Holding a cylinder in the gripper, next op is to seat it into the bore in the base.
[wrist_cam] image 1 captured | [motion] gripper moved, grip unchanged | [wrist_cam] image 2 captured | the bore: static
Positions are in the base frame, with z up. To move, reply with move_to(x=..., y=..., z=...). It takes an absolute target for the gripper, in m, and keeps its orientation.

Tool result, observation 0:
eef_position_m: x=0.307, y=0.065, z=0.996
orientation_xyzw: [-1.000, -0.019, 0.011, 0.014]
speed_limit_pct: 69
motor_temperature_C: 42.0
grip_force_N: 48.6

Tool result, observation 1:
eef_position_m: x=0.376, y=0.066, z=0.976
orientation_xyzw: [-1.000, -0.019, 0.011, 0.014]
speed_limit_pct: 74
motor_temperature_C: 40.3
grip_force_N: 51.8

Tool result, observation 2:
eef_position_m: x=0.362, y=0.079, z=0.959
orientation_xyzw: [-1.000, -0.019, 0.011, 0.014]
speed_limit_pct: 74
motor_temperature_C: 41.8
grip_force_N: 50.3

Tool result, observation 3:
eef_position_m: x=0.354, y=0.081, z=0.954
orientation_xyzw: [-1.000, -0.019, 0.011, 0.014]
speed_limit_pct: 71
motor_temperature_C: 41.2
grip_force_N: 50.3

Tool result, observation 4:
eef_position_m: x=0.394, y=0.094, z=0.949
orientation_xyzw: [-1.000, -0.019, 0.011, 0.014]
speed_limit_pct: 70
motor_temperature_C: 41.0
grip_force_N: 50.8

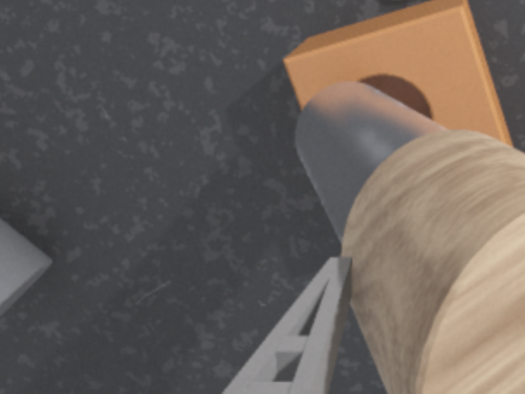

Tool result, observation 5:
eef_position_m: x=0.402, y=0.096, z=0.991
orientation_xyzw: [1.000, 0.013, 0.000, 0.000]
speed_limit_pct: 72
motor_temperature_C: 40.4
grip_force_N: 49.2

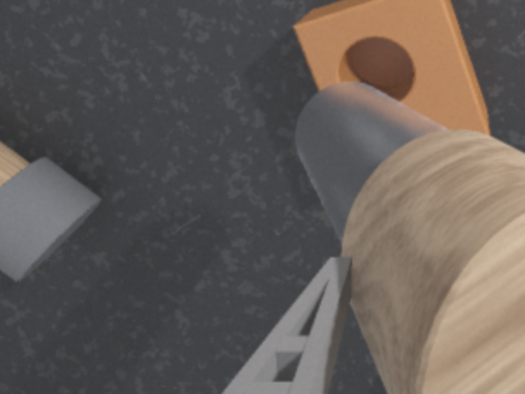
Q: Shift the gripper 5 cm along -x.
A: move_to(x=0.352, y=0.096, z=0.991)
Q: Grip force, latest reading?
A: 49.2 N
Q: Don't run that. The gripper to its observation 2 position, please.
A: move_to(x=0.362, y=0.079, z=0.959)
